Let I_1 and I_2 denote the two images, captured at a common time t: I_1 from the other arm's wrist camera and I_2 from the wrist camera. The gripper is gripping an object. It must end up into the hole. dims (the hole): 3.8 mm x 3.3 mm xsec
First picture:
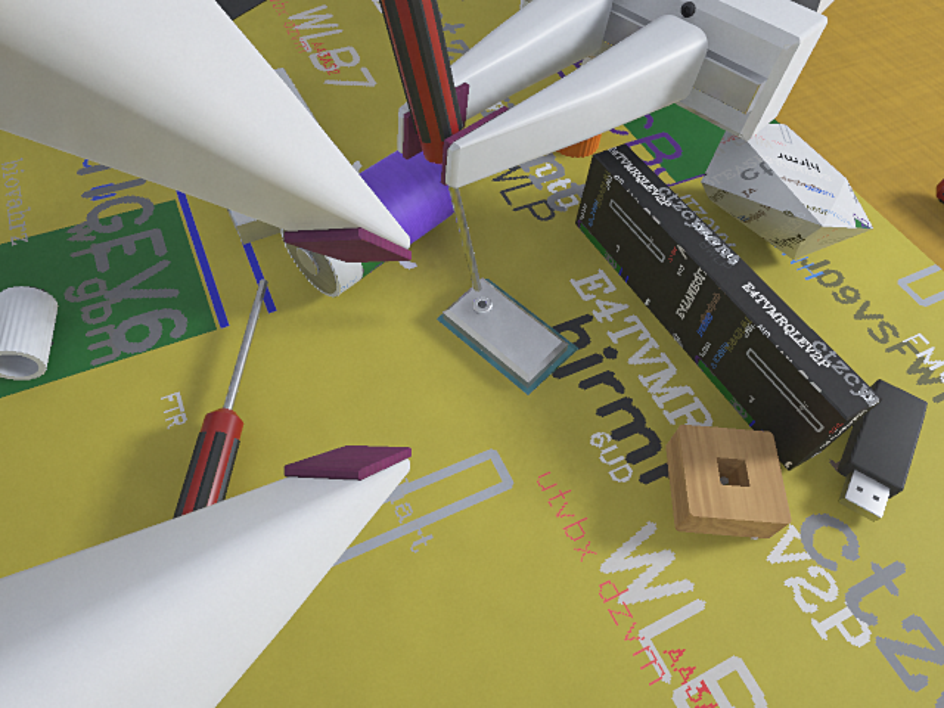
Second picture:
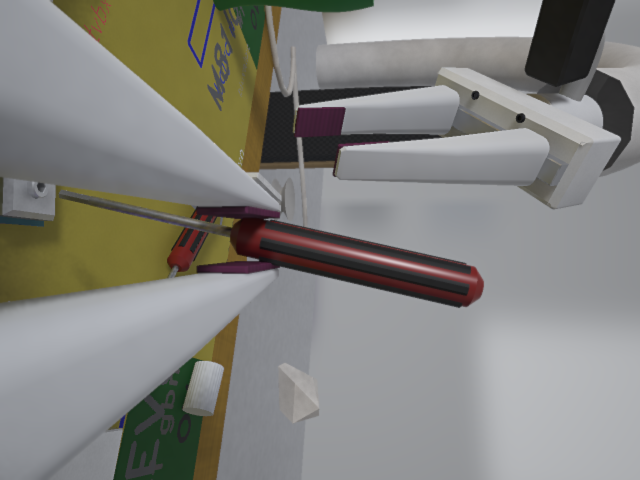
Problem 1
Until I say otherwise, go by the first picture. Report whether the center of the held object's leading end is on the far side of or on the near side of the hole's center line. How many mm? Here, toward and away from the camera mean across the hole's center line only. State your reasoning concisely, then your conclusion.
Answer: The first picture: tip at (477, 289), hole at (482, 303)
The second picture: tip at (61, 194), hole at (41, 186)
Let g be the gap along the axis, d the offset away from the first picture's camera, and s the offset to the right in the first picture
s ≈ -1.4 mm
In the first picture it looks 5.3 mm out along the axis: 0.55 g + 0.83 d = 5.3
In the second picture it looks 5.1 mm out along the axis: 0.81 g - 0.48 d - 0.34 s = 5.1
Solving: g = 6.8 mm, d = 1.9 mm
Final answer: Far side, 1.9 mm
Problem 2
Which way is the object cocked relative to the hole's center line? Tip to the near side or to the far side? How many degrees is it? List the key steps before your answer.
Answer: If it were straight, the object would be seen about 35° from end-on
It's seen about 44° from end-on
Its rear end leans 44 - 35 = 9° to the far side, so its tip points to the near side
Final answer: Near side, 9°
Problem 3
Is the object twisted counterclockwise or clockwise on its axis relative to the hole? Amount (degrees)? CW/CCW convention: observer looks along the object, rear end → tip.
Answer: Unclear from this view: probably between 8° clockwise and 23° counterclockwise. I'd look again from closer, or from another side.
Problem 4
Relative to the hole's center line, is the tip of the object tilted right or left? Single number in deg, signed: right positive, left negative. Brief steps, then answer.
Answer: Tip at (477, 289)
50 mm back along its center line: (450, 175)
If it were straight, that would be at (475, 191)
The difference has a component of 24.7 px left
At about 3.36 px/mm, that's 24.7 / 3.36 = 7.4 mm
Its rear end leans asin(7.4 / 50) = 9° that way, so its tip points right
Final answer: 9
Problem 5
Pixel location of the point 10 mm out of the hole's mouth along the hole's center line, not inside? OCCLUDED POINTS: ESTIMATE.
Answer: (481, 288)
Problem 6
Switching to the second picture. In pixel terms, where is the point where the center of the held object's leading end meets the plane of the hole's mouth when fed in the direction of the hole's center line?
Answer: (40, 194)
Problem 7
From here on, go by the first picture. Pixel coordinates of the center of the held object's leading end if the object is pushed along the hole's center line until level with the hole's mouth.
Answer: (478, 299)
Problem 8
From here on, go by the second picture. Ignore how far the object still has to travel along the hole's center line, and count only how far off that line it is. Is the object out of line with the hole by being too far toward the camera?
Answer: Yes
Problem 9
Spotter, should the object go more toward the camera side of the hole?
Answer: No
